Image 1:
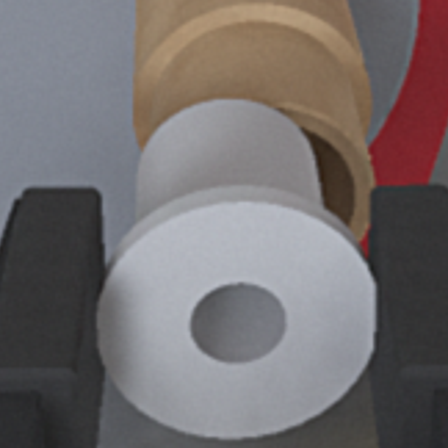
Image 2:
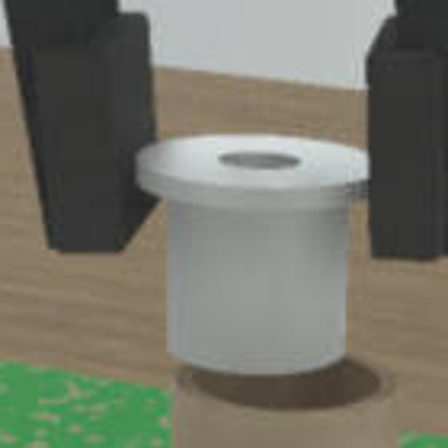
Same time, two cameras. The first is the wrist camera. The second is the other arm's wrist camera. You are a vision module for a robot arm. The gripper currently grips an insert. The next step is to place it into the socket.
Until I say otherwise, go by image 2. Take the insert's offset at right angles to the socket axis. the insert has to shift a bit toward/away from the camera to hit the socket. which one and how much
toward, 5 mm
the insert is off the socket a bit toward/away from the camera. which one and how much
away, 5 mm
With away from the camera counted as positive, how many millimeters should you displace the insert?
-5 mm
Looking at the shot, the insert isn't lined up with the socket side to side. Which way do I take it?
Right
